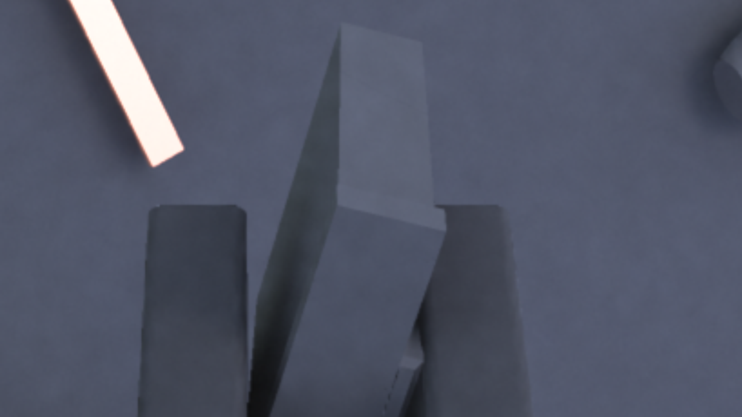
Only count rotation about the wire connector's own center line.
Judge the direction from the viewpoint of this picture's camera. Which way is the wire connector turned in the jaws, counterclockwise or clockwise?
clockwise

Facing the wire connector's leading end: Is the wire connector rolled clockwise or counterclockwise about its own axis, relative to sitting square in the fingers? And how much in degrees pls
counterclockwise, 14.1°

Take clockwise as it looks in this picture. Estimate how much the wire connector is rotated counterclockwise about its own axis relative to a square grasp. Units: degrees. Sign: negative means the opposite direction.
-14.1
